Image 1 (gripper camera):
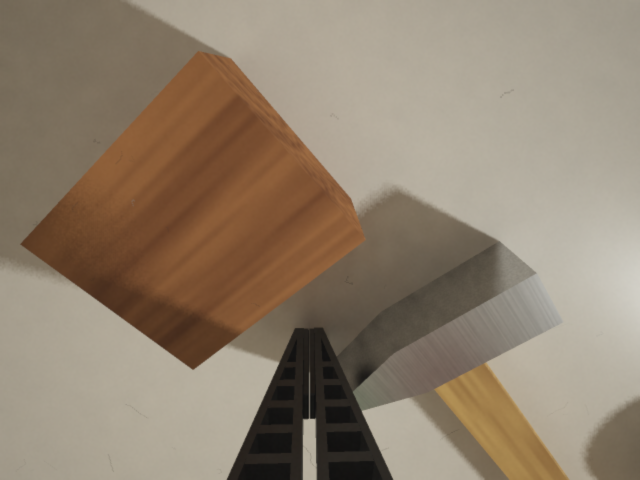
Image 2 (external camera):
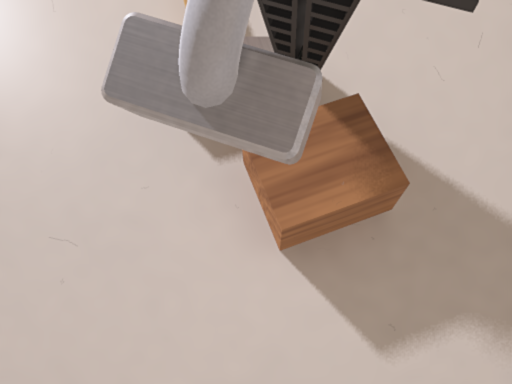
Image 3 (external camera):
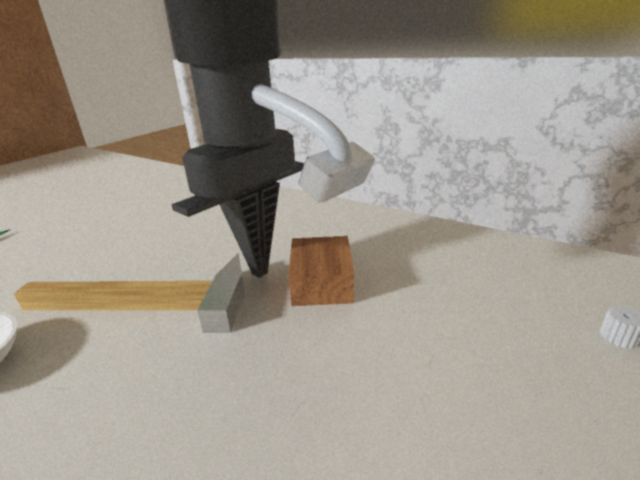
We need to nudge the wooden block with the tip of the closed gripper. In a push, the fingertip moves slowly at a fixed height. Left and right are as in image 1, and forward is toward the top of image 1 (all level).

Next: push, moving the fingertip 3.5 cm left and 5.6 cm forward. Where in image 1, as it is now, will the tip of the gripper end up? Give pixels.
[198, 202]

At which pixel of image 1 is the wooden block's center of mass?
[211, 217]

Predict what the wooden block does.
It slides, and turns clockwise by about 35° (seen from above).
